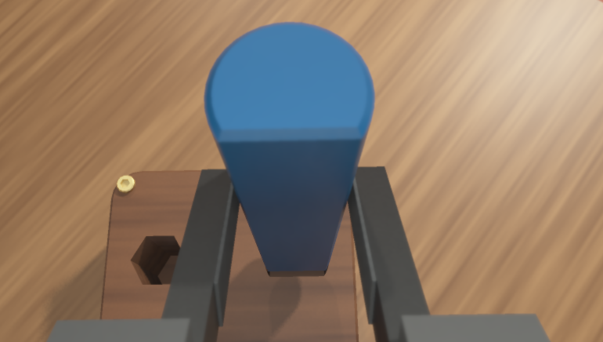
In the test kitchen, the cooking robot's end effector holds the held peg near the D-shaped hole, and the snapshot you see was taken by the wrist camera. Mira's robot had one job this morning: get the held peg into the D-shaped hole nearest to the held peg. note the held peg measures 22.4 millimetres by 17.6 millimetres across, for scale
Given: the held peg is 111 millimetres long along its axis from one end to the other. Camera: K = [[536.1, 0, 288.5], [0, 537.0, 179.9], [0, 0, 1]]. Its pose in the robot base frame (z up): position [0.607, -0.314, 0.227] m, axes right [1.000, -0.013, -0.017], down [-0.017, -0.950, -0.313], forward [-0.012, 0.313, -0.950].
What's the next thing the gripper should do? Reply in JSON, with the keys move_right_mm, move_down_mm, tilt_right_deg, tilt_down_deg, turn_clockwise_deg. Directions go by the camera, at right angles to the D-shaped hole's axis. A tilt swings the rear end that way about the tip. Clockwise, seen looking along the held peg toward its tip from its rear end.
{"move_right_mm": 0.0, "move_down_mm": 0.0, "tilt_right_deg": 0, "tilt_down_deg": 0, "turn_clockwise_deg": 0}
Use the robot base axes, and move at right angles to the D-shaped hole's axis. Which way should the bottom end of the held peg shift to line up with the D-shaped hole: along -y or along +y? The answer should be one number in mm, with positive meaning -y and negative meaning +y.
0.0
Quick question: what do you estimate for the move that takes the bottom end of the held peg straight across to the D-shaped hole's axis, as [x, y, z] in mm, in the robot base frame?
[0.0, 0.0, 0.0]
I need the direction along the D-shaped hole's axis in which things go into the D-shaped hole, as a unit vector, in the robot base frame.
[0.00, 0.00, -1.00]
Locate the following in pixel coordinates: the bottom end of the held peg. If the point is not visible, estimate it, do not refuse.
[296, 251]
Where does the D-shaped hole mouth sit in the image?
[296, 257]
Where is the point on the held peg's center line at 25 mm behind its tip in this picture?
[295, 235]
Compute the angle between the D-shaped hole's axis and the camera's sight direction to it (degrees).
10.0
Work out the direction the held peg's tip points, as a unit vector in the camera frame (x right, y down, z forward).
[0.02, 0.31, 0.95]
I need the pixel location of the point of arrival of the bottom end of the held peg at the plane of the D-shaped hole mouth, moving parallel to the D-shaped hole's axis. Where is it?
[296, 257]
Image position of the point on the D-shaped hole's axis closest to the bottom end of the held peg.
[296, 251]
